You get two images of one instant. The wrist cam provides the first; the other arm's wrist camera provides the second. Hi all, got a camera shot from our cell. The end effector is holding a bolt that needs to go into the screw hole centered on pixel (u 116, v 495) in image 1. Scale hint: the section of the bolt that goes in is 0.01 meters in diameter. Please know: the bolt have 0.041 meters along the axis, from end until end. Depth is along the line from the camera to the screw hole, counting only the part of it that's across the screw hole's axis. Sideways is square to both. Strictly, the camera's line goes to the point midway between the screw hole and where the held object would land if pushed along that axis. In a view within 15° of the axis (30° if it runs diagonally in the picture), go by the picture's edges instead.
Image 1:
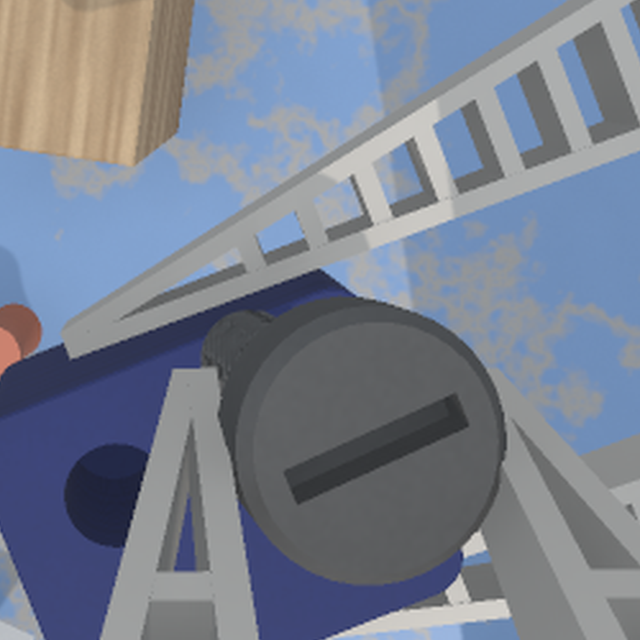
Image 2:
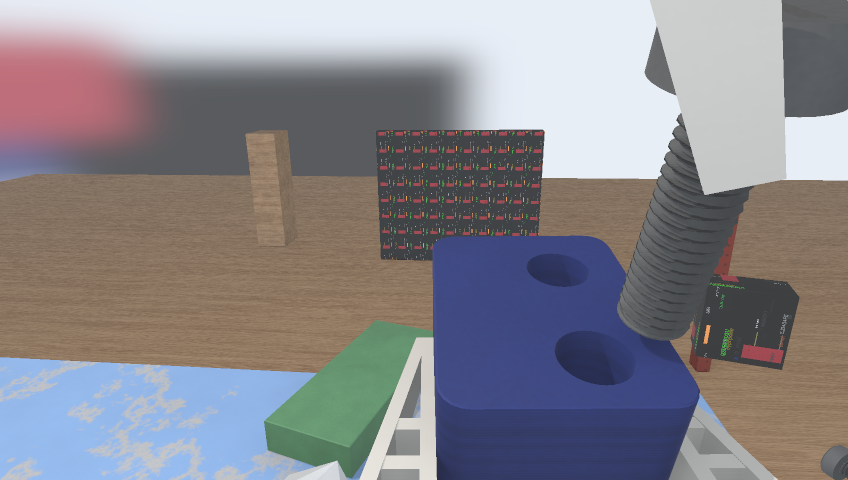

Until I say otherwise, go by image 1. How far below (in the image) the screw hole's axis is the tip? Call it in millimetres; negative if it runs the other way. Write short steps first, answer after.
Tip at (247, 357), screw hole at (116, 495)
Gap along the axis ≈ 3.2 mm
Pushed straight in, it lands at (243, 351)
Its miss has a component of 143.7 px toward the top of the picture
Scale that way ≈ 9.64 px/mm
Offset = 143.7 / 9.64 = 14.9 mm
Answer: -14.9

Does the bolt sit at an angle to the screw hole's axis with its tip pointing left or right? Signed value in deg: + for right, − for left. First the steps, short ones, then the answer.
Tip at (247, 357)
30 mm back along its center line: (330, 415)
If it were straight, that would be at (292, 438)
The difference has a component of 37.9 px right
At about 13.11 px/mm, that's 37.9 / 13.11 = 2.9 mm
Its rear end leans asin(2.9 / 30) = 6° that way, so its tip points left
Answer: -6

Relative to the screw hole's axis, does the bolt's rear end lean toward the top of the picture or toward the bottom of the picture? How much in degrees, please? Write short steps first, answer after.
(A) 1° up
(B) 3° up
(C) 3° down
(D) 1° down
Tip at (247, 357)
30 mm back along its center line: (330, 415)
If it were straight, that would be at (292, 438)
The difference has a component of 21.5 px toward the top of the picture
At about 13.0 px/mm, that's 21.5 / 13.0 = 1.7 mm
Its rear end leans asin(1.7 / 30) = 3° that way, so its tip points toward the bottom of the picture
Answer: B

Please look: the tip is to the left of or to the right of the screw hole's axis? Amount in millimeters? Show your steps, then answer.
Tip at (247, 357), screw hole at (116, 495)
Gap along the axis ≈ 3.2 mm
Pushed straight in, it lands at (243, 351)
Its miss has a component of 126.6 px right
Scale that way ≈ 9.73 px/mm
Offset = 126.6 / 9.73 = 13.0 mm
Answer: 13.0 mm right
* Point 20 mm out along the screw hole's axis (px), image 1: (119, 567)
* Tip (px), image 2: (651, 316)
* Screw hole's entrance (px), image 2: (557, 269)
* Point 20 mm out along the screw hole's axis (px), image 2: (573, 163)
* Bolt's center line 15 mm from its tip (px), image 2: (684, 231)
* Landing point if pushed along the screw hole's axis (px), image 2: (646, 334)

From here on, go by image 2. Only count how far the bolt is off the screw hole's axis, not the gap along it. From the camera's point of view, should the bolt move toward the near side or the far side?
Toward the far side.

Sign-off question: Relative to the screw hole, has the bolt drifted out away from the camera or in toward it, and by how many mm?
In toward the camera, 12.7 mm
